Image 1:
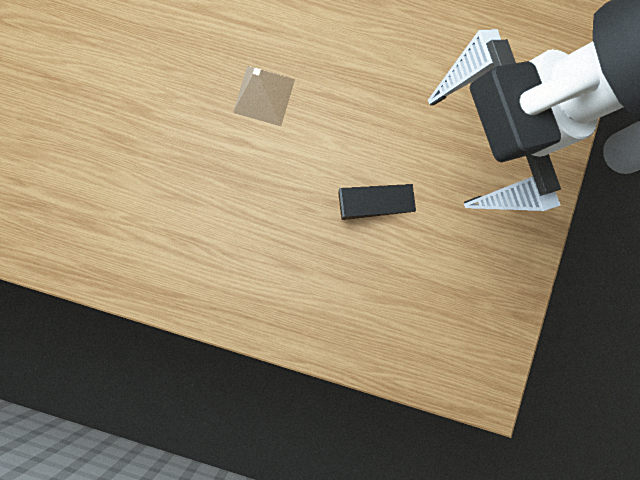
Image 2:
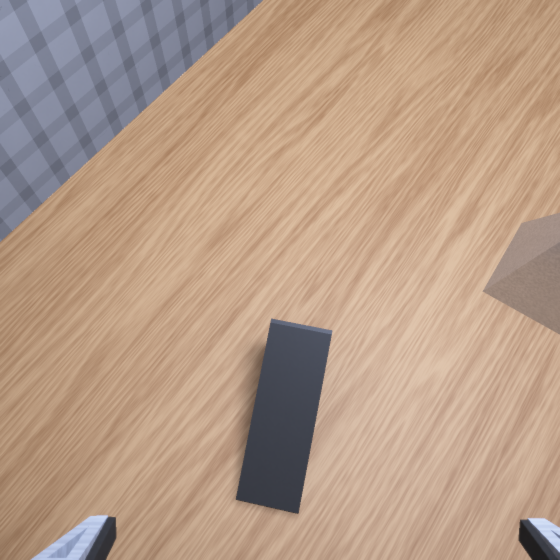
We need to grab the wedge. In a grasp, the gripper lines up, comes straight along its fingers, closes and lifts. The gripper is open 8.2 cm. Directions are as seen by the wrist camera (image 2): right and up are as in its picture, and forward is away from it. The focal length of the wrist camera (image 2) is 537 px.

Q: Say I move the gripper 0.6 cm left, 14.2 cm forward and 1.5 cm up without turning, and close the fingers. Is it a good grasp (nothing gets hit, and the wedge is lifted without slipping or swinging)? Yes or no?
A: Yes

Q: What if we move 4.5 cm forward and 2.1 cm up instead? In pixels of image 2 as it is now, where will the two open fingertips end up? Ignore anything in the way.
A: (163, 380) and (449, 382)

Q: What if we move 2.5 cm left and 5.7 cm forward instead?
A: (91, 441) and (354, 443)

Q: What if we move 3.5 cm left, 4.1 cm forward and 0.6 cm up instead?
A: (38, 436) and (329, 438)

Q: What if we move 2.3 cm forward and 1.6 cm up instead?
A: (146, 418) and (478, 420)

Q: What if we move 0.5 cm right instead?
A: (141, 526) and (542, 529)

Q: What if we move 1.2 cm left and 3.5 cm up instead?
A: (57, 355) and (459, 357)
